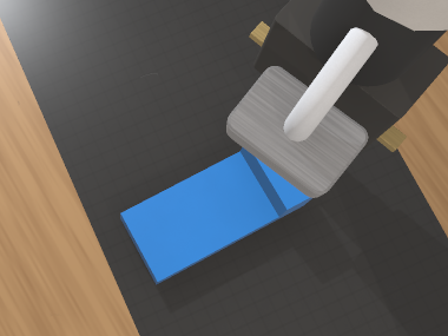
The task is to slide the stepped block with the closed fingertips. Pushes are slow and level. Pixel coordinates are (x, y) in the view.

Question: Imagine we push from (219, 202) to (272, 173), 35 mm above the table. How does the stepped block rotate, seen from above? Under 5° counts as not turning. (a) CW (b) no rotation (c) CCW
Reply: b
